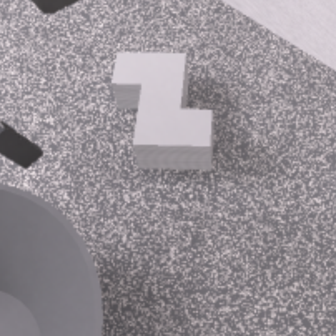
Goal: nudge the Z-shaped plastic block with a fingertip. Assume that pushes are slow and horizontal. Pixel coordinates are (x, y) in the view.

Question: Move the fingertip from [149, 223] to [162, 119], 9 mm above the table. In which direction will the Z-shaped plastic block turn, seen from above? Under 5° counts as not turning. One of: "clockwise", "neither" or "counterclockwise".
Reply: neither

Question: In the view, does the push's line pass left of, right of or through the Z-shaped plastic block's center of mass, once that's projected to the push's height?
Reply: Through it

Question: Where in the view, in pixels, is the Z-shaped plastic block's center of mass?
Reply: [162, 109]

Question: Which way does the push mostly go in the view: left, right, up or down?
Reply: up
